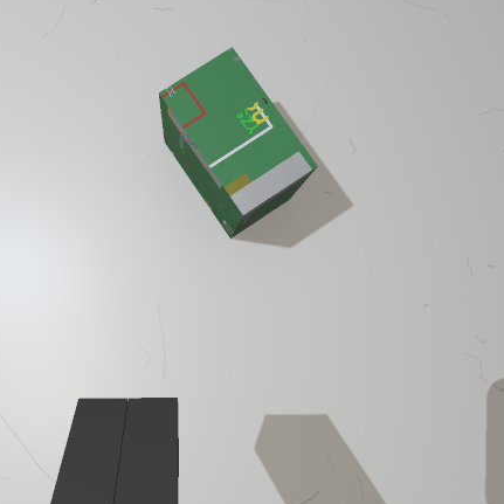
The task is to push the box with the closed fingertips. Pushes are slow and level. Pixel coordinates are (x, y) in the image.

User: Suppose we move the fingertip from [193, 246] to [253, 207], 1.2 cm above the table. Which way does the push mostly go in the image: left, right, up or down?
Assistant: right

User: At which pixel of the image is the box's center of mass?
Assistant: [231, 152]

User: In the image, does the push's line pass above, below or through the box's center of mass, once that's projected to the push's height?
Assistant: Below it

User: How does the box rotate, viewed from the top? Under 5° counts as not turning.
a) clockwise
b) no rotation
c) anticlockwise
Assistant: c
